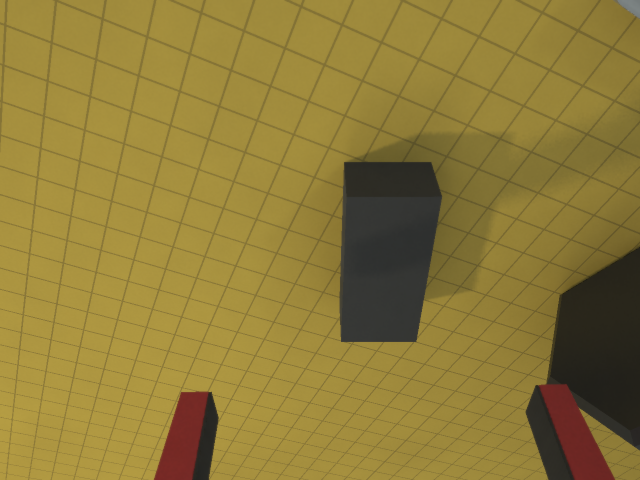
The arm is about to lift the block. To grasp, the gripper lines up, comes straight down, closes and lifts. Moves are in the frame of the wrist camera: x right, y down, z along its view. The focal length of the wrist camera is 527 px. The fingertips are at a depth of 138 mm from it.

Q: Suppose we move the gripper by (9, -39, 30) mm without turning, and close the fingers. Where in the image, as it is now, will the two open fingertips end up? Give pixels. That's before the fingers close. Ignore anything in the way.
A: (261, 252) and (520, 246)

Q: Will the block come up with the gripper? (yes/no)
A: yes

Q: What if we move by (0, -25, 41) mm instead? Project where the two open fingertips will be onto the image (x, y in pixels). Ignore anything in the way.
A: (239, 294) and (481, 288)

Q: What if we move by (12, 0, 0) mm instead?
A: (262, 404) and (577, 398)

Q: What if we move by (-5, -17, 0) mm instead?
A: (195, 339) and (509, 332)

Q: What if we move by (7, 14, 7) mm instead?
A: (245, 445) and (544, 440)
